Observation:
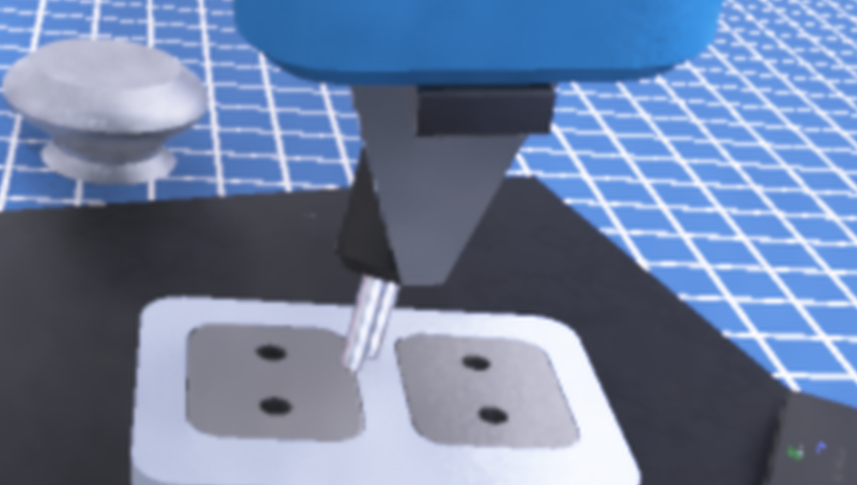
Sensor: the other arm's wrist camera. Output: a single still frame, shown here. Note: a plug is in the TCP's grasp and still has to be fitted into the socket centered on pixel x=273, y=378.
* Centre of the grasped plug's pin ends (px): (358, 362)
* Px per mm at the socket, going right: 5.3
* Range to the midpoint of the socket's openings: 23.4 cm
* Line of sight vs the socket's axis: 58.1°
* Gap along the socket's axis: 0.004 m
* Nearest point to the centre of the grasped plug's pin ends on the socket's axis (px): (274, 358)

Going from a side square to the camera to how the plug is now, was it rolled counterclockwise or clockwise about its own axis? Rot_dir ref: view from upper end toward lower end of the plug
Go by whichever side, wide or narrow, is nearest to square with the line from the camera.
Clockwise

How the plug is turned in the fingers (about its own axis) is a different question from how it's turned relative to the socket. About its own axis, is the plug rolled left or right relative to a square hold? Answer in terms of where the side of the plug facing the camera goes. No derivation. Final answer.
Left

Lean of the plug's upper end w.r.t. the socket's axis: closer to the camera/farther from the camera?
Farther

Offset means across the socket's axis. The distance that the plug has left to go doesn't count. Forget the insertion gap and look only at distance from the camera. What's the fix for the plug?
Move it toward the camera.

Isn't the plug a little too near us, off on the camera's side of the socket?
No

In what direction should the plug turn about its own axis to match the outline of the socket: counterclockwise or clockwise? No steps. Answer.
Counterclockwise

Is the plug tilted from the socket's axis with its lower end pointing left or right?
Left

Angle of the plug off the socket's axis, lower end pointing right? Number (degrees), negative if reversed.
-9.7
